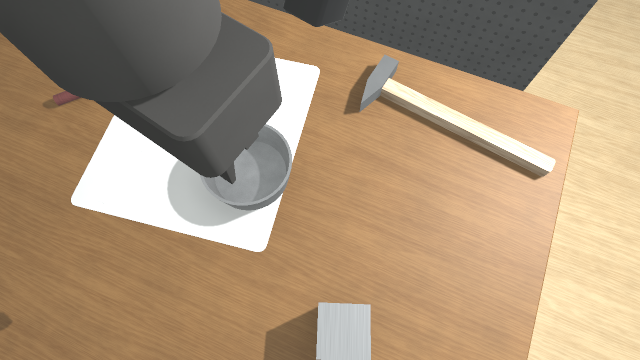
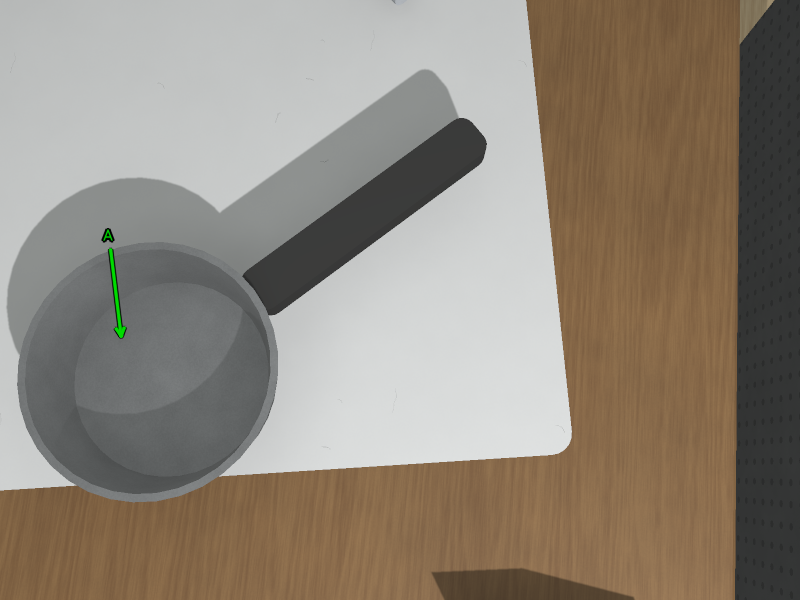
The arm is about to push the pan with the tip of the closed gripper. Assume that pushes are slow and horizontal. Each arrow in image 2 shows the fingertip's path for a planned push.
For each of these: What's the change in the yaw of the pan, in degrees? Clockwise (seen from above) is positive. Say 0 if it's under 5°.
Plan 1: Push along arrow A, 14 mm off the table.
-26
